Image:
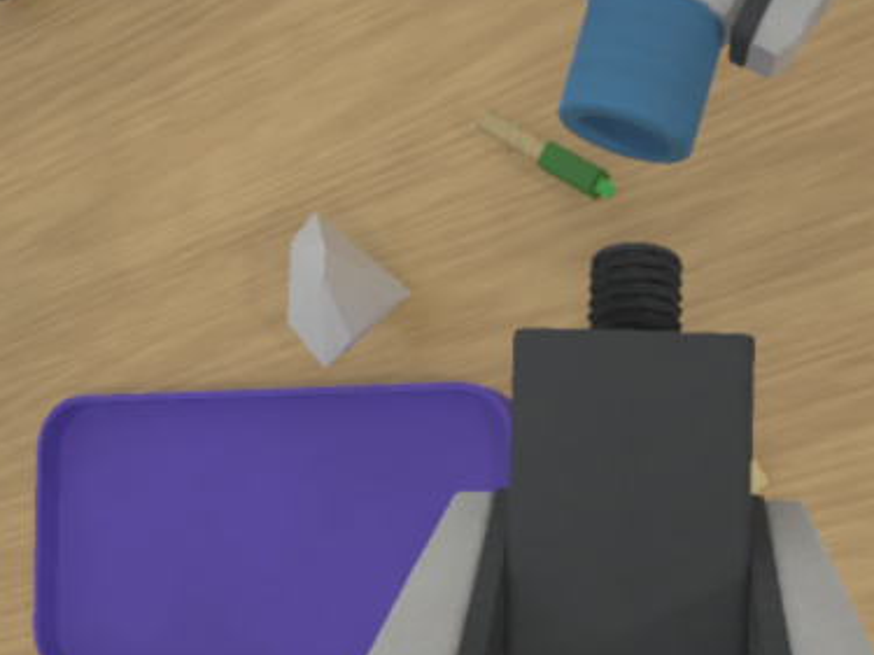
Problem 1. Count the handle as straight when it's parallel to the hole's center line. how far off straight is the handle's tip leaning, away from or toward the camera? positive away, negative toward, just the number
+15°
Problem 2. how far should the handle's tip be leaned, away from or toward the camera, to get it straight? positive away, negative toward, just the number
-15°
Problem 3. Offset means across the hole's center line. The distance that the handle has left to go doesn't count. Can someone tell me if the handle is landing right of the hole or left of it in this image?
It's landing right of it.
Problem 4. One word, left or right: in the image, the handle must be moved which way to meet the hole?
left
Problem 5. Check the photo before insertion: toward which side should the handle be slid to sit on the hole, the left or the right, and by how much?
The left, 4.8 mm
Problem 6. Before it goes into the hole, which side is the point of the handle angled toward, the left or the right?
It's angled toward the left.
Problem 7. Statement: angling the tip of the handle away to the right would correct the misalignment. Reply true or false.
true
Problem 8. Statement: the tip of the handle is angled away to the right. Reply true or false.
false
